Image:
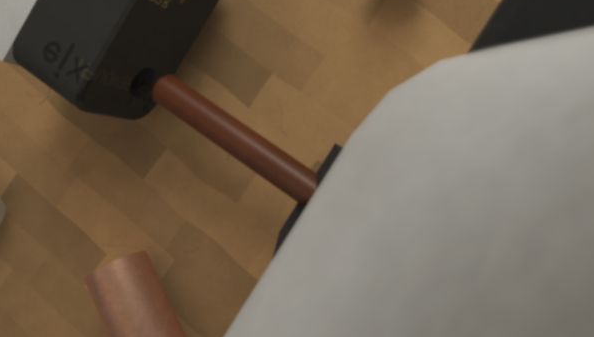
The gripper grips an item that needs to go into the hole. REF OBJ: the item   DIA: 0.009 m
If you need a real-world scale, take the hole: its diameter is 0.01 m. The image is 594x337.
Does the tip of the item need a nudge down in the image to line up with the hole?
Yes
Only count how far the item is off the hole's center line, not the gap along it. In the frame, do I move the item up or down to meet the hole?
down
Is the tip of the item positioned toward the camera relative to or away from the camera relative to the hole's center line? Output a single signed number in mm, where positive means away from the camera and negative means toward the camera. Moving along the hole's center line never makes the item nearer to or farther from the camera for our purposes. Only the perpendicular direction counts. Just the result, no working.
-3.5
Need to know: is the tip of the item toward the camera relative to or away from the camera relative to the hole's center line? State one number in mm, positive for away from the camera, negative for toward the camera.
-3.5
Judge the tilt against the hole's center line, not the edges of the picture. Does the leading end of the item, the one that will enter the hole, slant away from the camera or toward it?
away
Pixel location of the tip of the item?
[160, 85]
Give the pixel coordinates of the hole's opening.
[142, 82]
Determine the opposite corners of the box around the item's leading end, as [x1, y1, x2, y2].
[152, 76, 168, 95]
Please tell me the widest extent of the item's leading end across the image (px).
21 px
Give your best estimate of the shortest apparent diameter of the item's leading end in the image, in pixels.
12 px
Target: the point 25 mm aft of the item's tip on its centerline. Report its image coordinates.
[227, 132]
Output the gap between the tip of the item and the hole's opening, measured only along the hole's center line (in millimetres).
7.3 mm
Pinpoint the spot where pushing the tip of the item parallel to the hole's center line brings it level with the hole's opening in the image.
[141, 72]
